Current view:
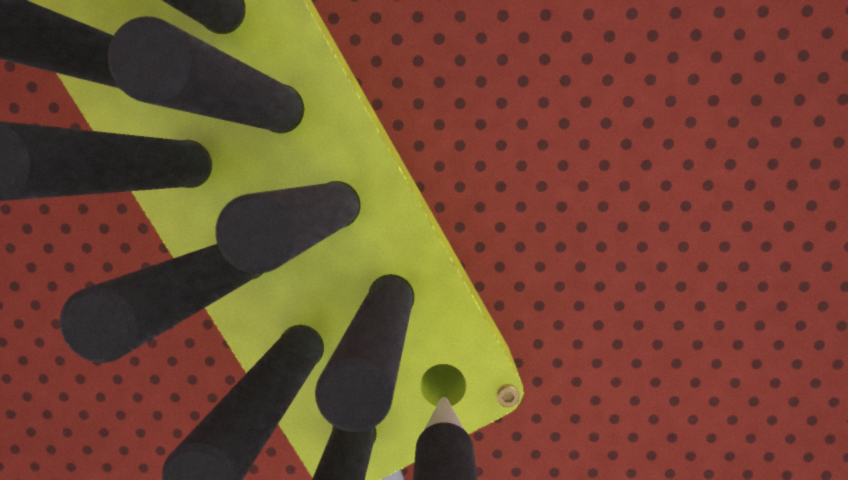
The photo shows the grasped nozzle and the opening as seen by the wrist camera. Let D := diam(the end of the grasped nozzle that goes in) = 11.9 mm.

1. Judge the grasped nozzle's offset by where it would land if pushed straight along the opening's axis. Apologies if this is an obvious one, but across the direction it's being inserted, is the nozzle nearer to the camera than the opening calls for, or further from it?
nearer
